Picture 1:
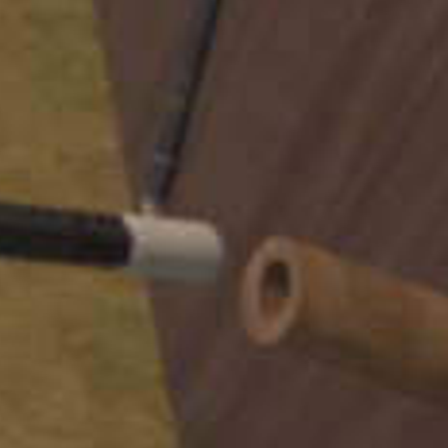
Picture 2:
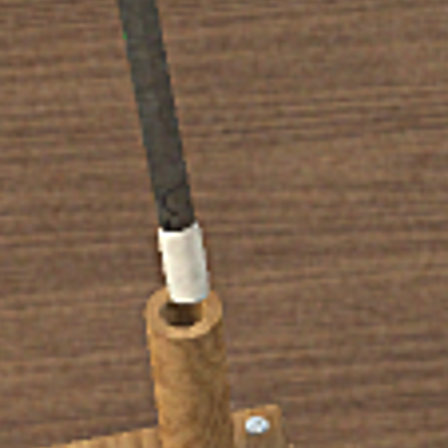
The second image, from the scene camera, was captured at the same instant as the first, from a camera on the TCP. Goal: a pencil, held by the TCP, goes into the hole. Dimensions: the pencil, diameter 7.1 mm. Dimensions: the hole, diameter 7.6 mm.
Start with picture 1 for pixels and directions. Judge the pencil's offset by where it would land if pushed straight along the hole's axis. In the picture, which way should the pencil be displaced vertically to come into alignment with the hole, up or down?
Down
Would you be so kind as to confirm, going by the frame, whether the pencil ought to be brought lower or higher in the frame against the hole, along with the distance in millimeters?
Lower, 1.7 mm
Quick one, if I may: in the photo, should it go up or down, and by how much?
Down, 1.7 mm
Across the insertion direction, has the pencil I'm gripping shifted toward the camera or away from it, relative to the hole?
It has shifted away from the camera.
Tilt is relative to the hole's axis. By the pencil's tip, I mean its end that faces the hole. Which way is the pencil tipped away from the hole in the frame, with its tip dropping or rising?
rising
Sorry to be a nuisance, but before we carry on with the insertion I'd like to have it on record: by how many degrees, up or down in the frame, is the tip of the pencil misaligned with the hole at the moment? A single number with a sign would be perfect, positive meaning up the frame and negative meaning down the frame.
+11°
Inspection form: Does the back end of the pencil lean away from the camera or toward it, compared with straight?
The back end leans 17° toward the camera.
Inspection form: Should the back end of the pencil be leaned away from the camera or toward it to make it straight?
The back end should be leaned 17° away from the camera.
